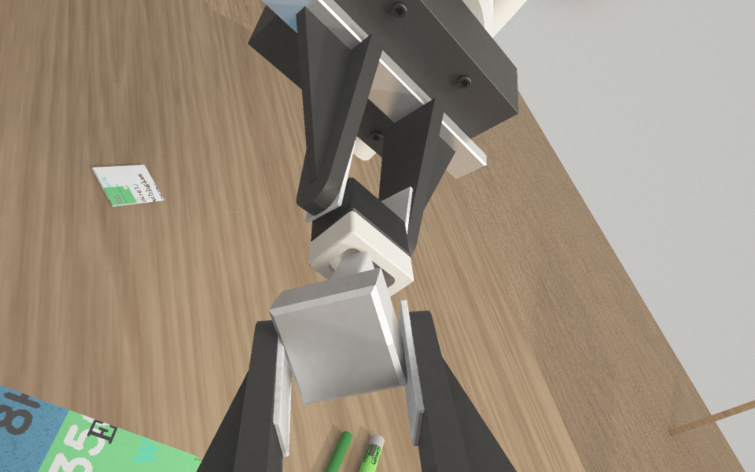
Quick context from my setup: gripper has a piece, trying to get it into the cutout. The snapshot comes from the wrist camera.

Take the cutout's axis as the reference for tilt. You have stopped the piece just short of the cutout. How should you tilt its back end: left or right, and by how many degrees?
Right, 9°

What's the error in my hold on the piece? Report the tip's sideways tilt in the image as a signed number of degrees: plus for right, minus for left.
9°

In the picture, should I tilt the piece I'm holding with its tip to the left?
Yes

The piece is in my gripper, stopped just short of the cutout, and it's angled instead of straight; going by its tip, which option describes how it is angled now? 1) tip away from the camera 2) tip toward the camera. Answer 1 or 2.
1

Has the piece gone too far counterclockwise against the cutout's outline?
No

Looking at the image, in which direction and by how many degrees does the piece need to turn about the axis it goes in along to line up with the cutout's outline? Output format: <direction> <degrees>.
counterclockwise 25

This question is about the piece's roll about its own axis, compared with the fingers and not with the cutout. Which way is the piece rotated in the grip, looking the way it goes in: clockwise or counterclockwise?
counterclockwise

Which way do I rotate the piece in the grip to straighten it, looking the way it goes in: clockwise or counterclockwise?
clockwise
